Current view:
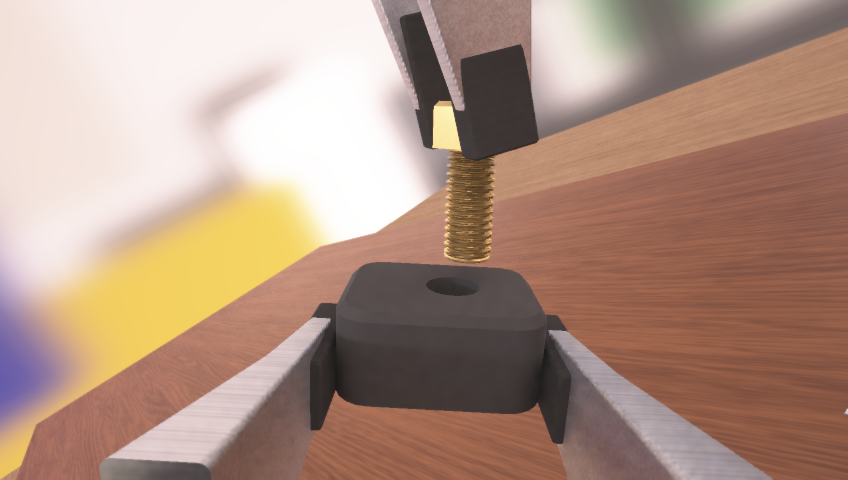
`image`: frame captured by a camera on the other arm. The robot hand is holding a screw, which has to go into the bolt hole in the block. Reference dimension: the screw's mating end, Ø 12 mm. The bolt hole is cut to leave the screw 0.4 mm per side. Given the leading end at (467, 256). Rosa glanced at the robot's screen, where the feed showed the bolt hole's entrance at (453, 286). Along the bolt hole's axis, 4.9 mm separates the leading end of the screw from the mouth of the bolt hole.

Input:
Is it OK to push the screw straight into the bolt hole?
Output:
Not yet. Shift the screw 0.29 cm to the left and 0.88 cm nearer to the camera. Then slide it straight in.
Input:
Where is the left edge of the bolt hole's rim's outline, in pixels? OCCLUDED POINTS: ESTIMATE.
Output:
(426, 284)
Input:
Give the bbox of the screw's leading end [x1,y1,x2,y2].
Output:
[444, 250, 490, 263]
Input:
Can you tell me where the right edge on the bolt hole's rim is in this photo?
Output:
(480, 288)
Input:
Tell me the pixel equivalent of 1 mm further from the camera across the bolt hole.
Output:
1.4
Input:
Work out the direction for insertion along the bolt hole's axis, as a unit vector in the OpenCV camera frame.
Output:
[-0.05, 0.97, 0.25]
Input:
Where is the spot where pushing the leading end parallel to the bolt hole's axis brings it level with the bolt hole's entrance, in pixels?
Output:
(465, 275)
